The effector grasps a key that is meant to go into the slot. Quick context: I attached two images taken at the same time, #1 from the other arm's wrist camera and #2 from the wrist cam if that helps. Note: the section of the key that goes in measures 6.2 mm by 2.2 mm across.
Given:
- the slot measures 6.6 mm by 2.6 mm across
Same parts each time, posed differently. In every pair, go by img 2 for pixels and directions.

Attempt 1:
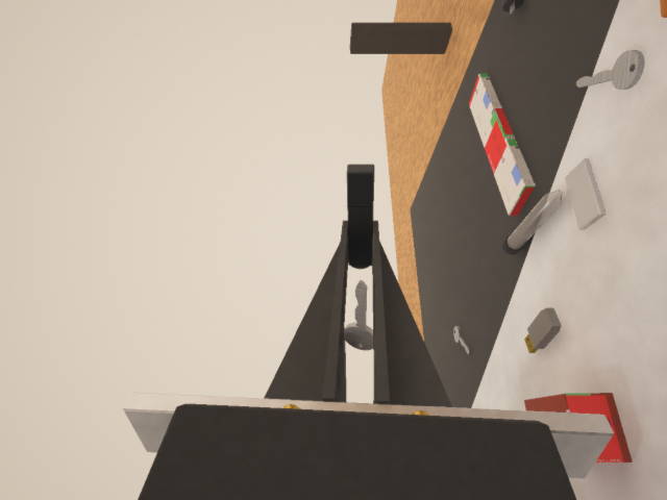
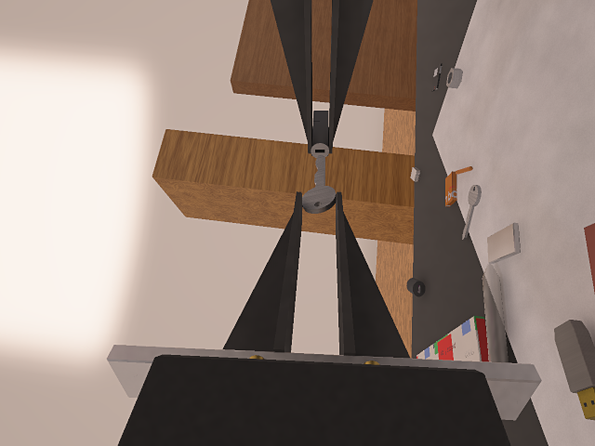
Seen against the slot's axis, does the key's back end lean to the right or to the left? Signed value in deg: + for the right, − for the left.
0
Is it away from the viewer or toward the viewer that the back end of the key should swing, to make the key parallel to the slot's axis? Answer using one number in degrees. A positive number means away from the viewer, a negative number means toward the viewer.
0
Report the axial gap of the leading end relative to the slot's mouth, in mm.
11

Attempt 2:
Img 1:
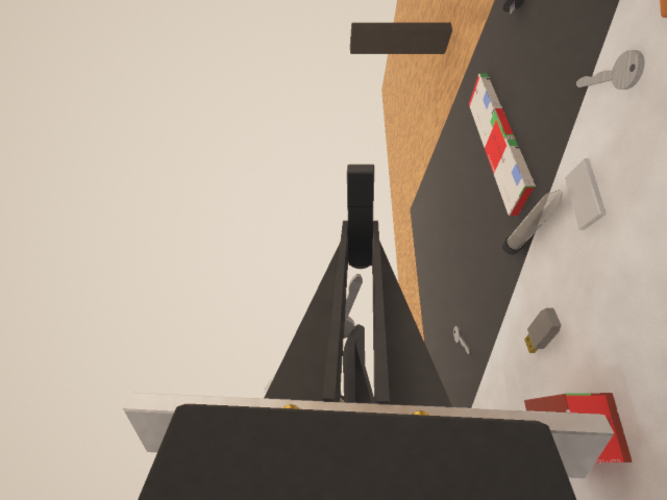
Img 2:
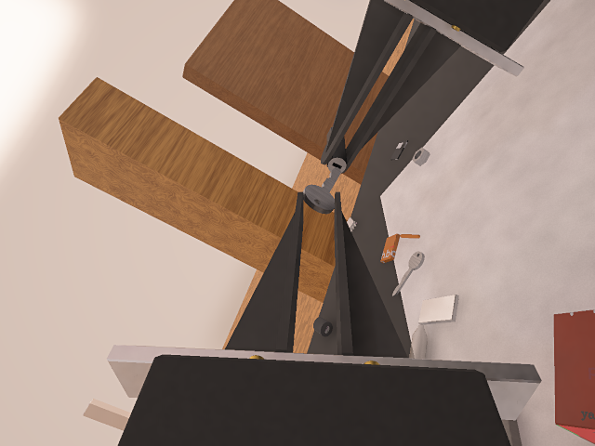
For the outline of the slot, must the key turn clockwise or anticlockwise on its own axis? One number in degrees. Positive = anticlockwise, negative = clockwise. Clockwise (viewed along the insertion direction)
2
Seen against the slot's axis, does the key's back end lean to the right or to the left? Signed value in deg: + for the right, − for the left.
-14
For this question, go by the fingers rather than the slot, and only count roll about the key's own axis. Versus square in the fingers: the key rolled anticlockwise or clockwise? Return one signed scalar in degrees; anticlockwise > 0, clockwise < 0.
-30
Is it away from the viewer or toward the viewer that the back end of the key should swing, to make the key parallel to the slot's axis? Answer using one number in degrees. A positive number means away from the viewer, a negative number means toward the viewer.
7
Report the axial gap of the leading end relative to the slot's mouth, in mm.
8

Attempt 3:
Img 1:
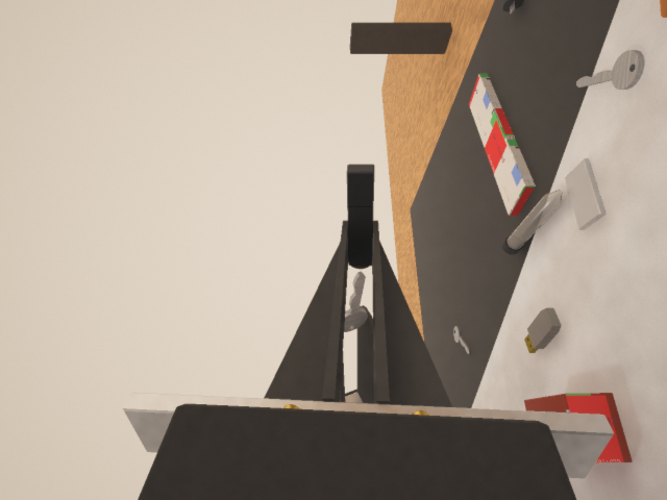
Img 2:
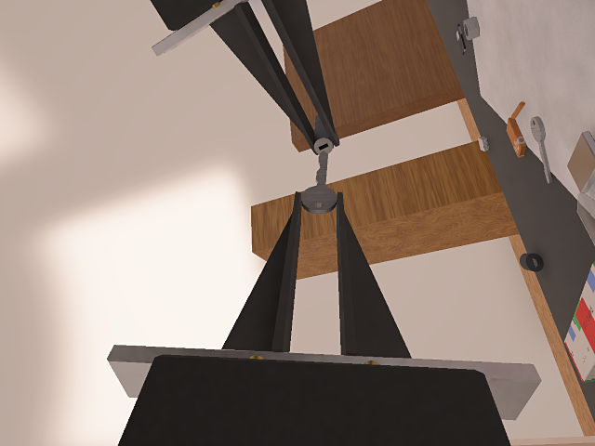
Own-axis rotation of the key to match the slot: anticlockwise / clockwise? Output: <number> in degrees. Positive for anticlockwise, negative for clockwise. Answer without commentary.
27
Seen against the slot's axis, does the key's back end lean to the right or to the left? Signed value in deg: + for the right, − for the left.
-3
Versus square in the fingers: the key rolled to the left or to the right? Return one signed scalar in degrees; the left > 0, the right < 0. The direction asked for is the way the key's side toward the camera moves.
0
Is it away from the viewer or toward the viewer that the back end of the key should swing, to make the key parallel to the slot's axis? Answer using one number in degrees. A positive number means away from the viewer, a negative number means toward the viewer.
-10
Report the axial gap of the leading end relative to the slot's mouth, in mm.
8

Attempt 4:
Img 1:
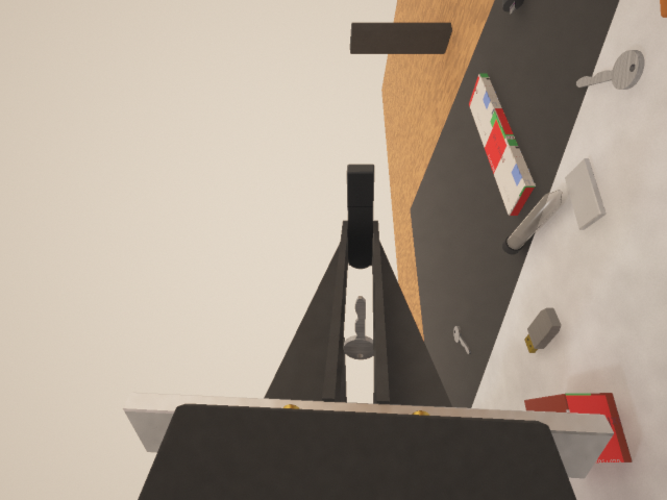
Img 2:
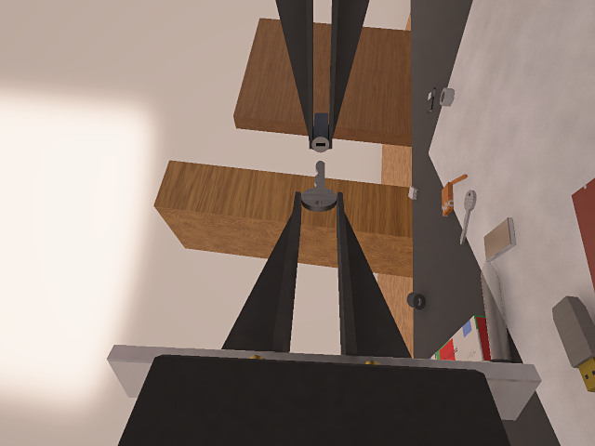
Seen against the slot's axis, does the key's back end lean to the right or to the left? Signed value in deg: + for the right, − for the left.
0
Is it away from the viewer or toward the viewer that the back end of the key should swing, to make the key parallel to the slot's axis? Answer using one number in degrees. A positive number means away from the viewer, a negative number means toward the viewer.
0
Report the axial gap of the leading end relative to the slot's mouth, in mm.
26

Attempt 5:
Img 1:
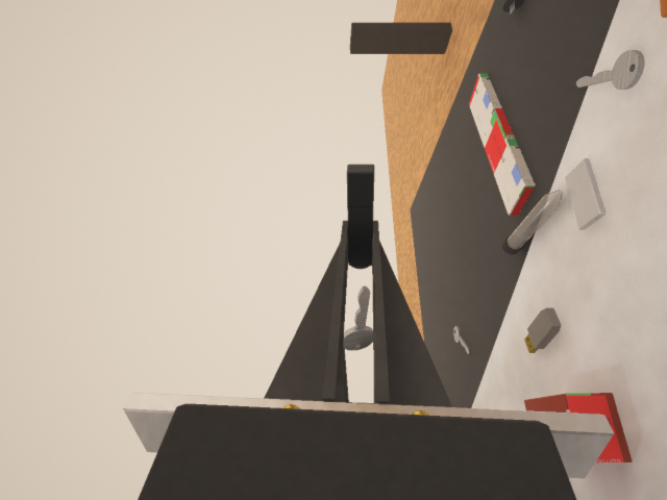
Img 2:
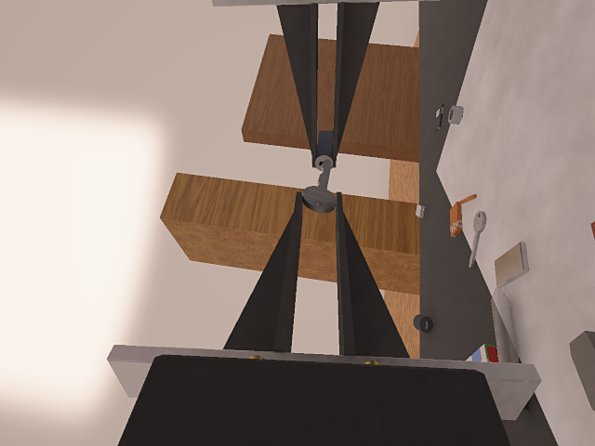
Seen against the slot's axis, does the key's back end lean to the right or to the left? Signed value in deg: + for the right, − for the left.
-5
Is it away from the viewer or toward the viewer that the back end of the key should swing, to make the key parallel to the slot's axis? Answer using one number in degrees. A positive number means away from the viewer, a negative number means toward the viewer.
-4
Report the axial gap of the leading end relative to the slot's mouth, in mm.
11

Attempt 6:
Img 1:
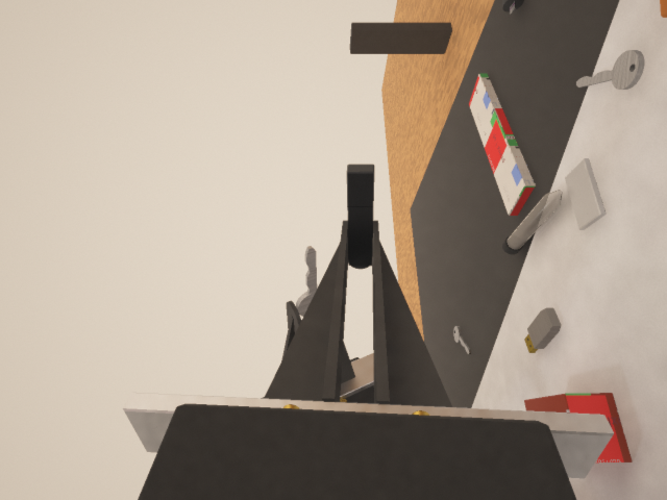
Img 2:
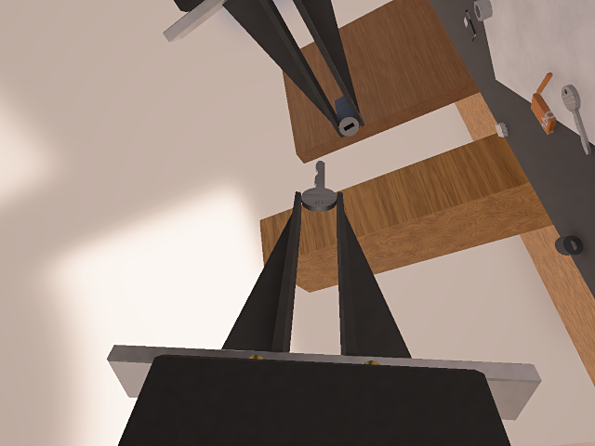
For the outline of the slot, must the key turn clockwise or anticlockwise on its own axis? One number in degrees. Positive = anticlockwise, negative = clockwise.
30
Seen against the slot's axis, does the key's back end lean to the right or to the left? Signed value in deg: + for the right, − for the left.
-2
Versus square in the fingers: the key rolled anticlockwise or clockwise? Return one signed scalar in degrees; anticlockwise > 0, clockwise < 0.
0
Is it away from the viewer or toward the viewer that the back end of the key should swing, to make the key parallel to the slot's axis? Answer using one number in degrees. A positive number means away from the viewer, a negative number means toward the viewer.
-2
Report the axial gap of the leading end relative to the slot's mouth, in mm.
1
